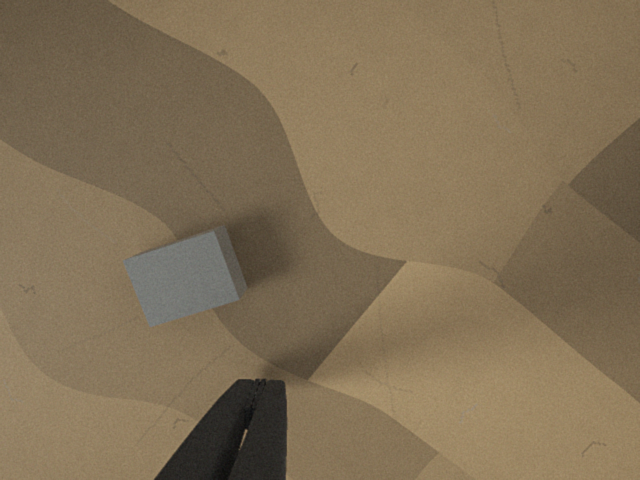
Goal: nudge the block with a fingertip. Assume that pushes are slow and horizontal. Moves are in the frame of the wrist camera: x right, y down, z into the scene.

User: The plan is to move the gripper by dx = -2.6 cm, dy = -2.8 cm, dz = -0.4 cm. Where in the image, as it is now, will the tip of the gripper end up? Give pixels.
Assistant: (175, 302)

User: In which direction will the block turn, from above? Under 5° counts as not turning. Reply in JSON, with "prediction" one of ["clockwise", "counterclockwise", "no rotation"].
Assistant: {"prediction": "clockwise"}
